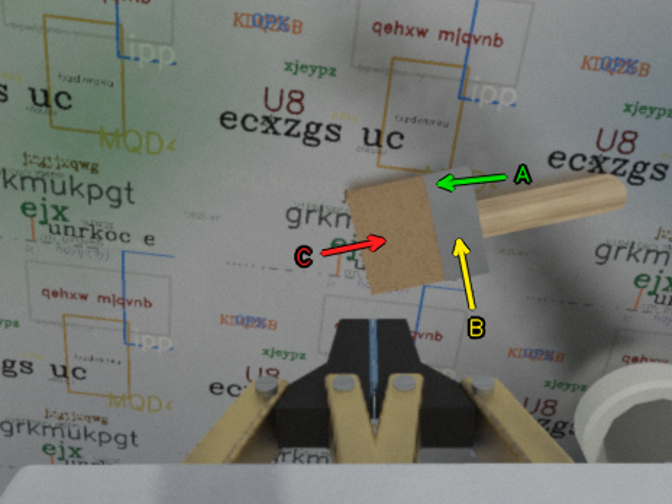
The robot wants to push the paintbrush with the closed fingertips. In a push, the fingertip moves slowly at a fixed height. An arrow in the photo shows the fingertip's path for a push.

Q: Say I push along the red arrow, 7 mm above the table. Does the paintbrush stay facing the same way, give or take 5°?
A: Yes.

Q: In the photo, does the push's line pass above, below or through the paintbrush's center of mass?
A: Through it

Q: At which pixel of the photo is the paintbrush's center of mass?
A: (458, 223)
